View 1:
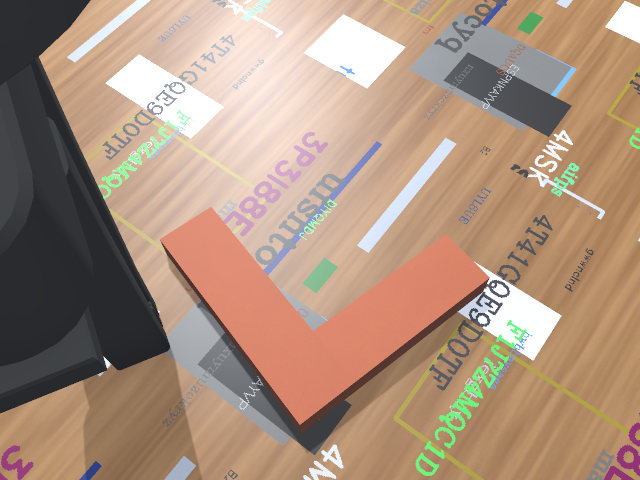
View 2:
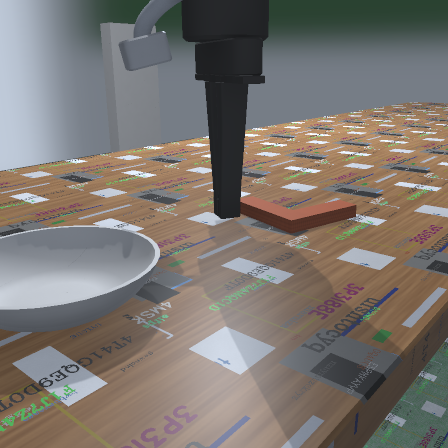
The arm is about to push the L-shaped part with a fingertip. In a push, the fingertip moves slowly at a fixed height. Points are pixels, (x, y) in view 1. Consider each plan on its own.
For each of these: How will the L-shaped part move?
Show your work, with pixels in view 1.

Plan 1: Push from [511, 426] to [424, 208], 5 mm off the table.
Center of mass: [315, 312]
Looking along the push, its line passes 52 mm right of the center of mass.
Pushing on the right turns it counterclockwise.
Answer: It slides, and turns counterclockwise by about 40° (seen from above).

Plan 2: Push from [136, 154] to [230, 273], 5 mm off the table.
Center of mass: [315, 312]
Looking along the push, its line passes 15 mm right of the center of mass.
Pushing on the right turns it counterclockwise.
Answer: It slides, and turns counterclockwise by about 5° (seen from above).
